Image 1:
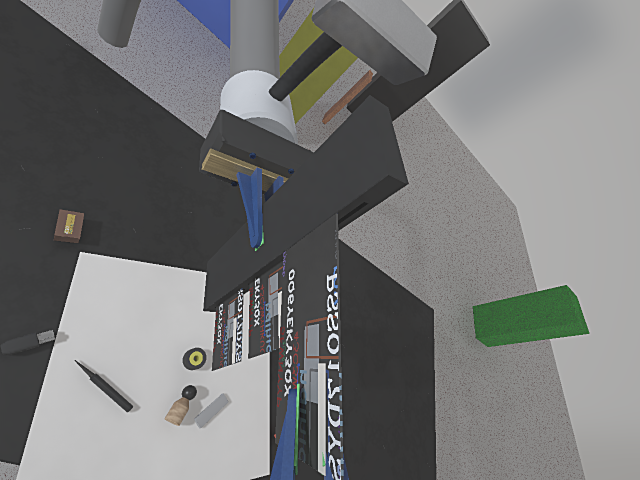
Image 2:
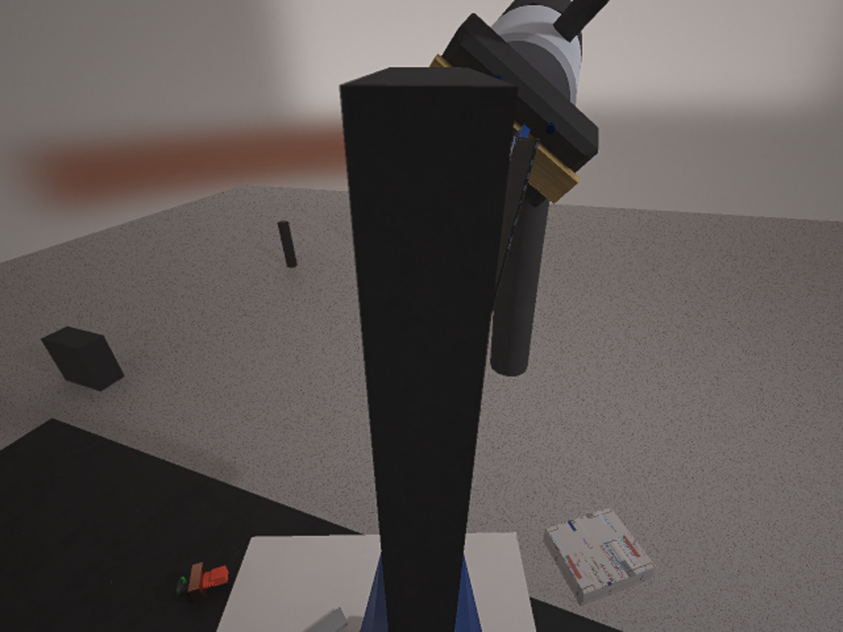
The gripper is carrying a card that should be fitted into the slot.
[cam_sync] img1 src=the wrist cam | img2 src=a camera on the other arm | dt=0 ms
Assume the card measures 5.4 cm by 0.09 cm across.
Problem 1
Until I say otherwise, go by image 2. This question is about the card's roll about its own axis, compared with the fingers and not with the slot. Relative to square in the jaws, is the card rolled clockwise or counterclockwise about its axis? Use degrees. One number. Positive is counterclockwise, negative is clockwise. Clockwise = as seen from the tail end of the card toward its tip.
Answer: -26
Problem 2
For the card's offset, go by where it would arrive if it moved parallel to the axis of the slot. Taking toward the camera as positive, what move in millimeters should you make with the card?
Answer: -2.7 mm
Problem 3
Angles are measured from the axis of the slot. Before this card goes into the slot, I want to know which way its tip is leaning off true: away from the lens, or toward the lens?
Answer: Toward the lens
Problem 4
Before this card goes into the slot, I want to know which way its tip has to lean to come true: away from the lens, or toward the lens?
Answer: Away from the lens
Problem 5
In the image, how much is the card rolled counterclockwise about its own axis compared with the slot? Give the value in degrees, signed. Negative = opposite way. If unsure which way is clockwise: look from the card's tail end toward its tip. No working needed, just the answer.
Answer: 10
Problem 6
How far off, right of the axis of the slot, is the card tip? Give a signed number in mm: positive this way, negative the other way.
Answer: 21.9
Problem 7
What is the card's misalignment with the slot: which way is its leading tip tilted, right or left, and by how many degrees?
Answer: Right, 2 degrees
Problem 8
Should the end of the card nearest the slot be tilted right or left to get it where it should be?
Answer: left
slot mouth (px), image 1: [329, 228]
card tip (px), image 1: [306, 236]
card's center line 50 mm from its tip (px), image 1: [304, 353]
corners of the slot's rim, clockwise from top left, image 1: [297, 249], [364, 201], [368, 203], [301, 250]
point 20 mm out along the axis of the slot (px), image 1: [333, 263]
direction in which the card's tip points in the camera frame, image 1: [0.00, -0.94, 0.35]
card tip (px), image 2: [507, 252]
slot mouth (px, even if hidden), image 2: [424, 302]
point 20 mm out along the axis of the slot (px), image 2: [425, 265]
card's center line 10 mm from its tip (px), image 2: [500, 242]
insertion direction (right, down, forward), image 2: [-0.02, 0.54, -0.84]
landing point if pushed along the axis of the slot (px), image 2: [516, 276]
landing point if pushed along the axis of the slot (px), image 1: [304, 211]
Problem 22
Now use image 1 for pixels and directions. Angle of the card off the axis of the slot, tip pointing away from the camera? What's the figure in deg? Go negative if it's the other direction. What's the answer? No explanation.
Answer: -6
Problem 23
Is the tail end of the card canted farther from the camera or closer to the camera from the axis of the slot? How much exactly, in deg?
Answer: farther, 6 degrees
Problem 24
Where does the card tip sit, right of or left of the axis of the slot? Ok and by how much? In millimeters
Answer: left, 11.4 mm
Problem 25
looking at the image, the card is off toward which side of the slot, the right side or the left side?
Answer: the left side
